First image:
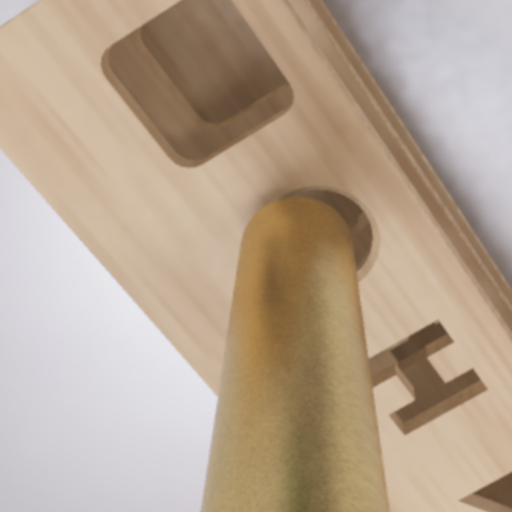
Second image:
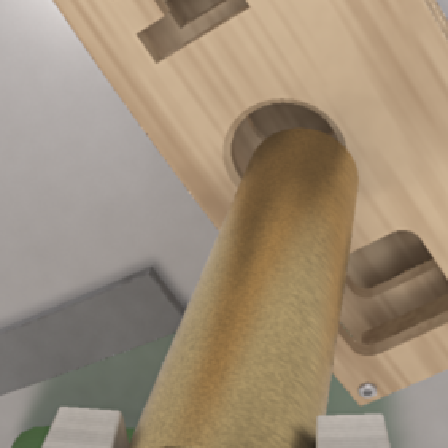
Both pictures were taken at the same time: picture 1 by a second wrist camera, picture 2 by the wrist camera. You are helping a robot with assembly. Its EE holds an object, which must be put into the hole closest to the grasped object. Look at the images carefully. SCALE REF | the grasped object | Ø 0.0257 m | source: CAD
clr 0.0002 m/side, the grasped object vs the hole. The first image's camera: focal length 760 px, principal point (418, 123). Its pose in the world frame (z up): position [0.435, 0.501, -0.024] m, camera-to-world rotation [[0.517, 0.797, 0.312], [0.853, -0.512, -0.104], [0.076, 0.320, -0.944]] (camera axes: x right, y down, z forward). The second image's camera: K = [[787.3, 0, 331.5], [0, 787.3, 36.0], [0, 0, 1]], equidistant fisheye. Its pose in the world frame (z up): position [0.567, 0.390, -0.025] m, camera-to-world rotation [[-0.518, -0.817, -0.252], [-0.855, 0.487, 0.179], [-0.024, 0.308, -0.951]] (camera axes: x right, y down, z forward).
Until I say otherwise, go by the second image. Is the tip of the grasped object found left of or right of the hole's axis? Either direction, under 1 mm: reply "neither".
right
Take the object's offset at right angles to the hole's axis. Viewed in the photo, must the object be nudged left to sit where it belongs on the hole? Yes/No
Yes
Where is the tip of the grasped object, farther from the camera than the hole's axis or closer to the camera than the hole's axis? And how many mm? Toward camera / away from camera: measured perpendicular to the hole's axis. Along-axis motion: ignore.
farther, 1.6 mm
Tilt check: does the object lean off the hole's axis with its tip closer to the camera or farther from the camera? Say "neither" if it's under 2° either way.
neither
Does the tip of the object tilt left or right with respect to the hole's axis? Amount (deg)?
right, 4°
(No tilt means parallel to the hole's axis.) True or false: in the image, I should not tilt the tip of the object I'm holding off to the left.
False
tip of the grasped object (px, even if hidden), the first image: (297, 243)
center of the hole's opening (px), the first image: (319, 242)
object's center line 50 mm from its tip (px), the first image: (296, 380)
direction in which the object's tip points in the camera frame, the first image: [-0.15, -0.33, 0.93]
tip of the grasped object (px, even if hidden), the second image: (304, 174)
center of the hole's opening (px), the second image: (284, 156)
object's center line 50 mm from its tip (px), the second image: (268, 303)
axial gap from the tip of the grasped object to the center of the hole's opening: 4.8 mm
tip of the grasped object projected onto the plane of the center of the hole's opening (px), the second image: (305, 165)
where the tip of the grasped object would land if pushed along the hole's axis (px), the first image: (298, 234)
